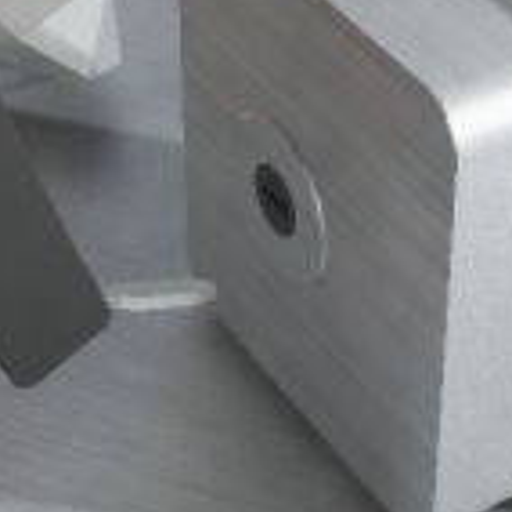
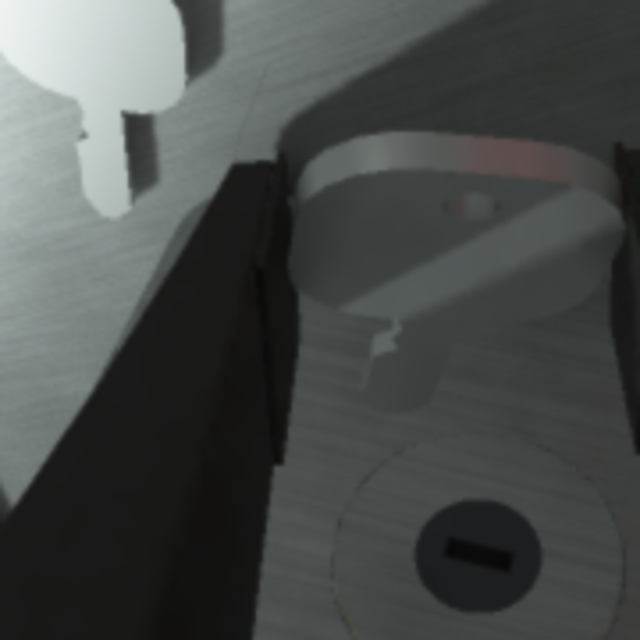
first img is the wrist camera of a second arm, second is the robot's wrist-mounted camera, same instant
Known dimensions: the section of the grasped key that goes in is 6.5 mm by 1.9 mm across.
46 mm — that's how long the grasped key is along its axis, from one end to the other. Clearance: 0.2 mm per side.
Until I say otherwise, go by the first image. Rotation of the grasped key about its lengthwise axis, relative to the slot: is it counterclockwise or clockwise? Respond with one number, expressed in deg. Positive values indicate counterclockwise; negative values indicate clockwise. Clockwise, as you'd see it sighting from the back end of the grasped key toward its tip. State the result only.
17
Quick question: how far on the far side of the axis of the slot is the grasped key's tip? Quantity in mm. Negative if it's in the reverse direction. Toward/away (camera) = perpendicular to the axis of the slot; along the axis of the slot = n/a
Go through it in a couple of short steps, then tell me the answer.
The first image: tip at (213, 289), slot at (275, 200)
The second image: tip at (389, 404), slot at (478, 555)
Let g be the gap along the axis, d the offset away from the first image's camera, and s the offset downward in the first image
s ≈ 9.4 mm
In the first image it looks 13.3 mm out along the axis: 0.91 g + 0.41 d - 0.01 s = 13.3
In the second image it looks -8.5 mm across the axis (right is positive): 0.87 d - 0.49 s = -8.5
Solving: g = 16.7 mm, d = -4.5 mm
So: -4.5
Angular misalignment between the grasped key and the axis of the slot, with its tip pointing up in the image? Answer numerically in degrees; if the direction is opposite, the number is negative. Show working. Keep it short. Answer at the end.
Tip at (213, 289)
10 mm back along its center line: (149, 295)
If it were straight, that would be at (154, 313)
The difference has a component of 18.2 px up in the image
At about 6.78 px/mm, that's 18.2 / 6.78 = 2.7 mm
Its back end leans asin(2.7 / 10) = 16° that way, so its tip points down in the image
So: -16
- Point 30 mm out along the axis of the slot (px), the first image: (101, 264)
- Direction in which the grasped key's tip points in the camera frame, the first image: [0.90, -0.05, 0.44]
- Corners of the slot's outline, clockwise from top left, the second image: (447, 536), (514, 553), (509, 573), (441, 556)
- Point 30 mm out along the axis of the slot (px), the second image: (482, 375)
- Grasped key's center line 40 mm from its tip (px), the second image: (468, 194)
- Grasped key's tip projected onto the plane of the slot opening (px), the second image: (394, 498)
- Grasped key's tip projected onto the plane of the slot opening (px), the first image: (307, 252)
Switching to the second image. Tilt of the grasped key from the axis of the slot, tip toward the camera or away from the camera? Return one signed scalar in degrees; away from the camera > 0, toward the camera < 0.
13
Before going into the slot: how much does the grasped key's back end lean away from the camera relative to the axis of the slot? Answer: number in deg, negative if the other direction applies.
-13
